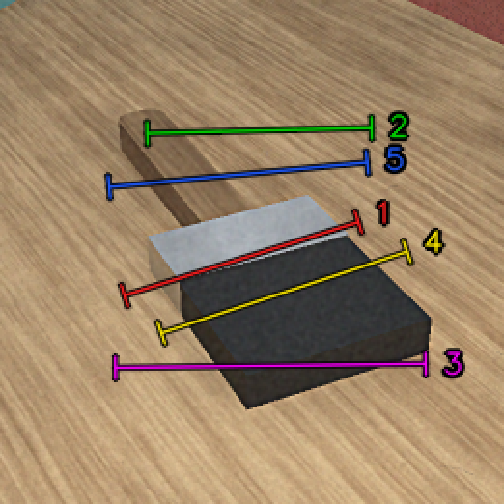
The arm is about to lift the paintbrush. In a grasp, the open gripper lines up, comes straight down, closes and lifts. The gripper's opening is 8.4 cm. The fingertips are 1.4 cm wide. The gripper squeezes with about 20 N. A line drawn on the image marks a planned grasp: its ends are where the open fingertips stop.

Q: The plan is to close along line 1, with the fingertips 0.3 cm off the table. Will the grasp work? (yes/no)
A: yes
